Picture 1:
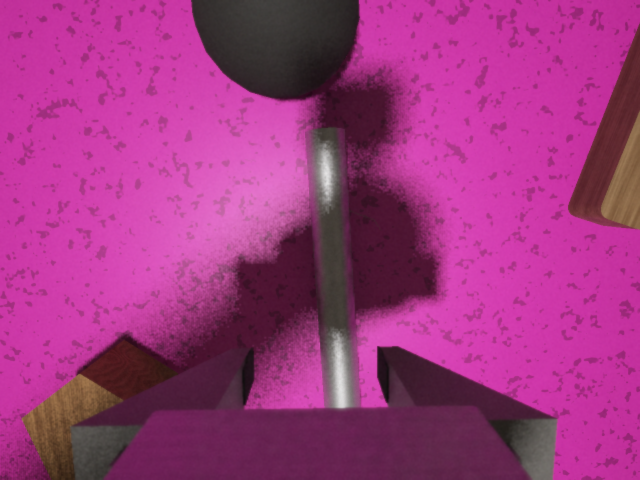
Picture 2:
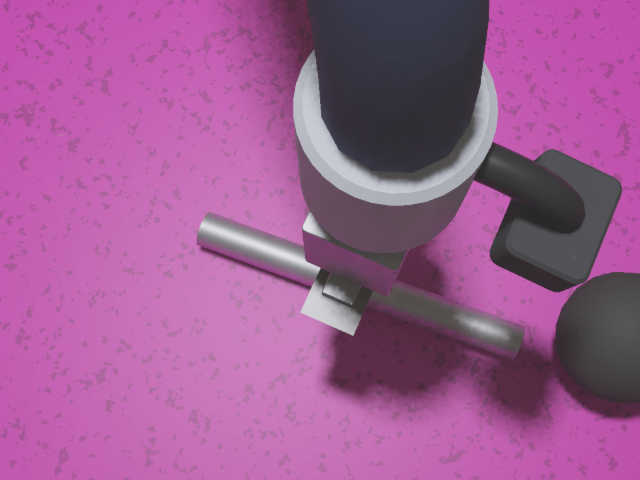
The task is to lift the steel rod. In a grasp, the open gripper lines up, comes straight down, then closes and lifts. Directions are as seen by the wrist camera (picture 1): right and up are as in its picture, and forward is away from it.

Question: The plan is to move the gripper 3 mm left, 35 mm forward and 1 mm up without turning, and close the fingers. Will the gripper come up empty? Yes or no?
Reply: Yes

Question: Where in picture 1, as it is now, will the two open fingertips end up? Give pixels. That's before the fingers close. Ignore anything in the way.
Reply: (261, 335) and (358, 334)

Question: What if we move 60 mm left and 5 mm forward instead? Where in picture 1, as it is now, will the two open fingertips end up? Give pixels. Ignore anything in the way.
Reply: (101, 358) and (221, 357)

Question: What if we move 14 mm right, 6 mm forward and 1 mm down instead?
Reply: (292, 360) and (409, 358)

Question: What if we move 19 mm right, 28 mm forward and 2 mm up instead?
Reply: (307, 337) and (408, 336)

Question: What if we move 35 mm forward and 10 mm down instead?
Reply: (267, 358) and (365, 357)

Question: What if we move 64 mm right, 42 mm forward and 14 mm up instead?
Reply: (400, 304) and (493, 303)

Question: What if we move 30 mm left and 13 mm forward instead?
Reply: (187, 353) and (300, 351)

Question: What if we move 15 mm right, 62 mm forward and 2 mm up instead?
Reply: (301, 320) and (386, 319)

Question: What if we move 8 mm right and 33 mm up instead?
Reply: (274, 274) and (396, 273)
